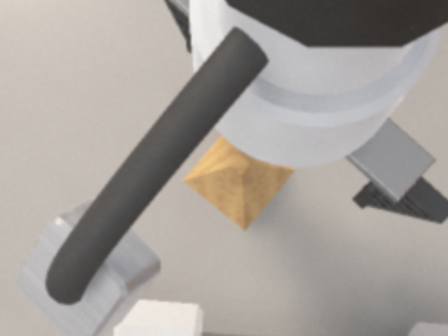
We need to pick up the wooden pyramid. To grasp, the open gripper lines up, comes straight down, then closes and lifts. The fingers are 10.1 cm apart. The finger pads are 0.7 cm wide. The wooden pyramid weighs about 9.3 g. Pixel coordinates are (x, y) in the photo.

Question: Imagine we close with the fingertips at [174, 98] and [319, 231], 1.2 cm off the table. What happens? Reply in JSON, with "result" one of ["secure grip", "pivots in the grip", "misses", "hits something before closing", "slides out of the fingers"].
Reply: {"result": "slides out of the fingers"}
